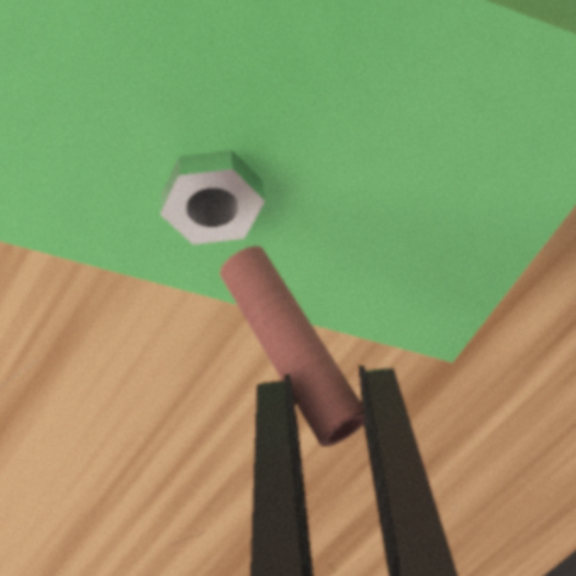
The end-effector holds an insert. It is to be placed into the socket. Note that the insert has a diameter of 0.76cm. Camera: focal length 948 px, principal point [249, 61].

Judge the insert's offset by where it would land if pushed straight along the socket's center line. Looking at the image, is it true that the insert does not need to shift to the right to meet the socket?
Yes
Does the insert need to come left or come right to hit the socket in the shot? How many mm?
Left, 4.3 mm
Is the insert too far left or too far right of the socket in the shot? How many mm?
Right, 4.3 mm
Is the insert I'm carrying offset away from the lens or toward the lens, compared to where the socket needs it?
It's offset away from the lens.
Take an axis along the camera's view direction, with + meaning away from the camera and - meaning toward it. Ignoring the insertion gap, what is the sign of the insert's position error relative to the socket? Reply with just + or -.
+
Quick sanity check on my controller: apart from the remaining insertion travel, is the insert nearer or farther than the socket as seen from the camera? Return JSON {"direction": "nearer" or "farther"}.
{"direction": "farther"}
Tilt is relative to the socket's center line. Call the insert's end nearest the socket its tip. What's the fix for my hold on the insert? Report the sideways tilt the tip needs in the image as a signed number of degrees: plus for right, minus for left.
26°
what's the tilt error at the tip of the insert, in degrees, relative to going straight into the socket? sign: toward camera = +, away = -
+15°
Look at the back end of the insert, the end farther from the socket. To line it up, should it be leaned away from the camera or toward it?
Toward it
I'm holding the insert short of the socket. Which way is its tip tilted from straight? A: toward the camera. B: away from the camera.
A
